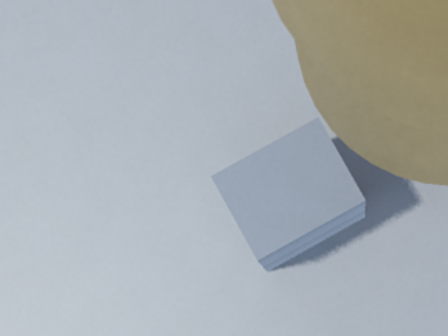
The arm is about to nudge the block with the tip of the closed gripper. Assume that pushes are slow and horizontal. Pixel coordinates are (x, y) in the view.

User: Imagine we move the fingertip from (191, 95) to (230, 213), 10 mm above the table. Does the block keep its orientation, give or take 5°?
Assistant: No
